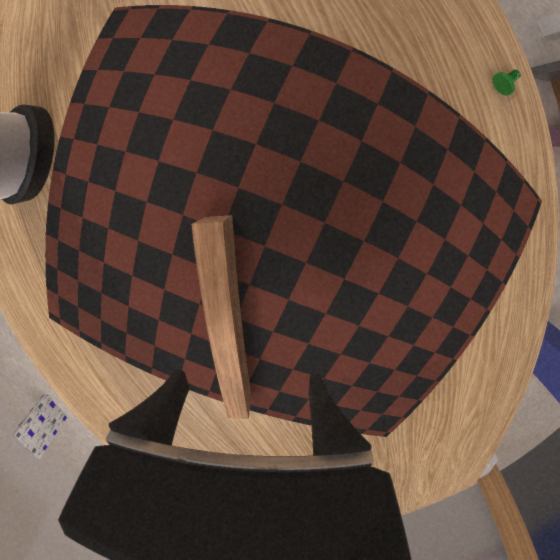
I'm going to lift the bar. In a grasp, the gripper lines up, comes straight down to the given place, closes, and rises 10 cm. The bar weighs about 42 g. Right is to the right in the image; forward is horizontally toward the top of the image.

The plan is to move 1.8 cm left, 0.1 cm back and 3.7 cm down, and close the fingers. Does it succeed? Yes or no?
Yes

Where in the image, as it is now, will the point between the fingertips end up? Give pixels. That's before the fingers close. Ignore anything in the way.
[226, 344]

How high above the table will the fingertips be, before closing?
2.1 cm

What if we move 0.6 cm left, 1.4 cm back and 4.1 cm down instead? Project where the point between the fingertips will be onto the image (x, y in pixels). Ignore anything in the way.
[247, 356]

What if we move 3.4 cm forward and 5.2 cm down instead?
[253, 287]

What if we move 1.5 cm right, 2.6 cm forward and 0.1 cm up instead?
[272, 349]
